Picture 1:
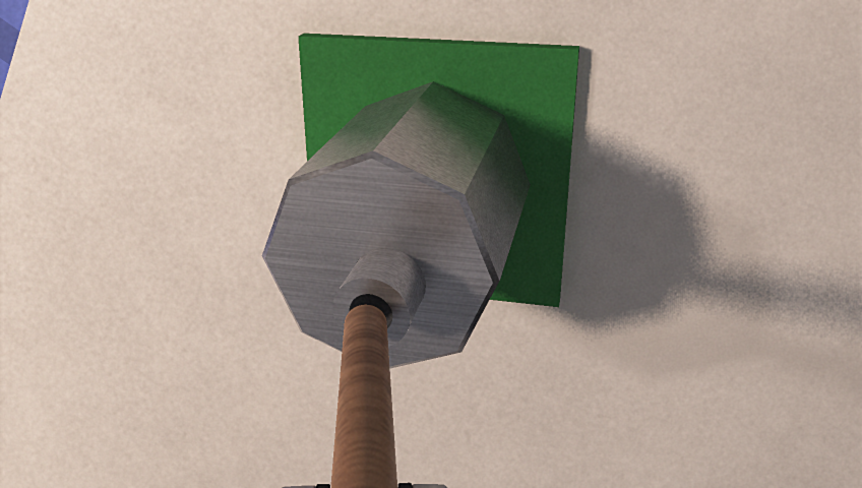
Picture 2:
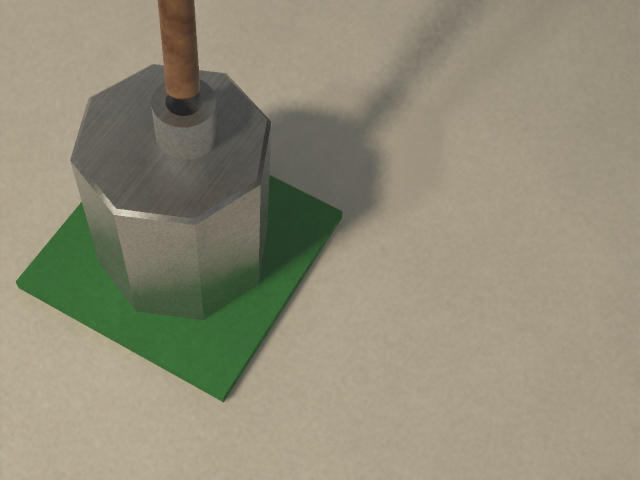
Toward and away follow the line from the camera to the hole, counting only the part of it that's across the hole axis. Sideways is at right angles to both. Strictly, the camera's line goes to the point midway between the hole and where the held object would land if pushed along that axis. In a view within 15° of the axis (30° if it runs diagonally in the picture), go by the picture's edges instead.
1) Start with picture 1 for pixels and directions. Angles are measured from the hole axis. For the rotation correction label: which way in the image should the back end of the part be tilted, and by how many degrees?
Left, 9°
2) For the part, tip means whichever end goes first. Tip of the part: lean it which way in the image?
Right
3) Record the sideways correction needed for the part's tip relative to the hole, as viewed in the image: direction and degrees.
Right, 9°
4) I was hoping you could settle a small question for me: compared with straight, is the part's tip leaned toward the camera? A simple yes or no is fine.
No
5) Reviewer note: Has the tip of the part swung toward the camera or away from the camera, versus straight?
The tip has swung 19° away from the camera.
